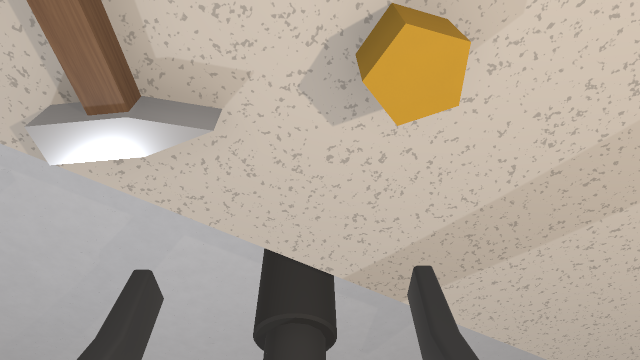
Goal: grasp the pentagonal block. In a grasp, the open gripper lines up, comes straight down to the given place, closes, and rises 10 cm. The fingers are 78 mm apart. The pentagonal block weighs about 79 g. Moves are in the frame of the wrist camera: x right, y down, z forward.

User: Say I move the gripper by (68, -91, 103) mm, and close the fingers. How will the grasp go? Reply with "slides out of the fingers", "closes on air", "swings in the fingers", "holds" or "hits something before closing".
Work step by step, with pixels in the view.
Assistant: Open fingertips: (351, 79) and (484, 78)
Their height above the table: 23 mm
Way in: clear.
The fingers overlap it by 19 mm from their tips.
Width at the pads: 50 mm
Once gripped, the pads press on it about 20° from head-on.
Weight: about 79 g
Center of mass: (410, 63), 8 mm horizontally from the middle of where it's gripped
The pads can hold that.
Answer: holds

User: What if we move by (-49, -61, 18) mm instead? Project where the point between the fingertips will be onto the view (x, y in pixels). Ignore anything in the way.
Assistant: (151, 99)

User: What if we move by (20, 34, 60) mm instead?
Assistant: (339, 320)

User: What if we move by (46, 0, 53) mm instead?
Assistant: (397, 251)

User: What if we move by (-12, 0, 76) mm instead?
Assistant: (275, 242)

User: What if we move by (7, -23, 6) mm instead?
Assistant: (307, 208)

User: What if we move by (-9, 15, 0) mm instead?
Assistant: (256, 333)

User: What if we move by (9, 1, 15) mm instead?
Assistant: (314, 274)

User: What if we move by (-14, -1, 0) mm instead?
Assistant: (238, 281)
